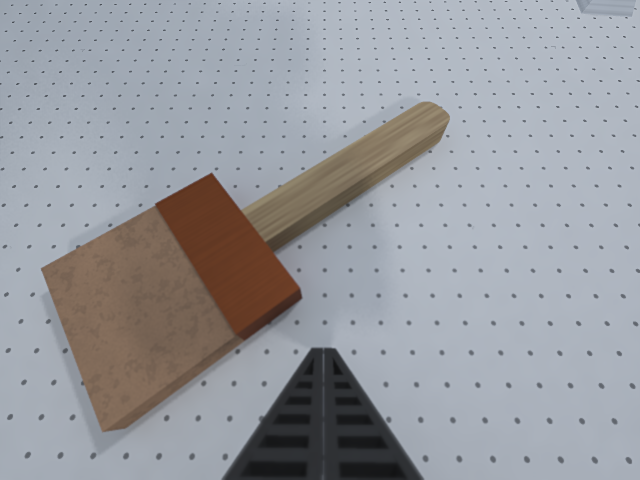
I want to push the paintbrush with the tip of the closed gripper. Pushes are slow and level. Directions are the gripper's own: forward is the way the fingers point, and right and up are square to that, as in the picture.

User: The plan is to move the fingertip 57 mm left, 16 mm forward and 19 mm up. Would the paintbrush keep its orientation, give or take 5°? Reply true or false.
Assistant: false
